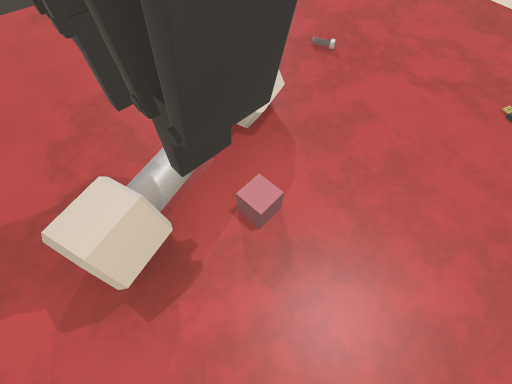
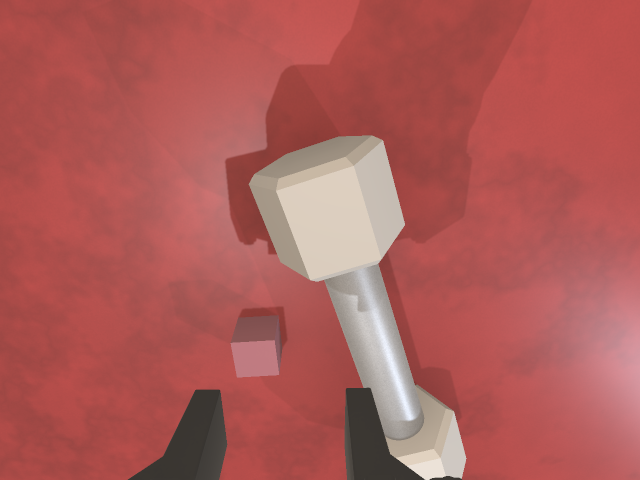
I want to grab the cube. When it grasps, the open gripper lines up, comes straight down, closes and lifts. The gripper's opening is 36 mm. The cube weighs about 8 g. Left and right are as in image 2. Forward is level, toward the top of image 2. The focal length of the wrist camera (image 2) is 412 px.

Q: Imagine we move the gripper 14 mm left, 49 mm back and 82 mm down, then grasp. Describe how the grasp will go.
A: It's held firmly, and lifts cleanly.

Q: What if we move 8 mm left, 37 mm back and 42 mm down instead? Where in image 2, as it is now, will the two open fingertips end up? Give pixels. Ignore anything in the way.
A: (233, 406) and (318, 405)
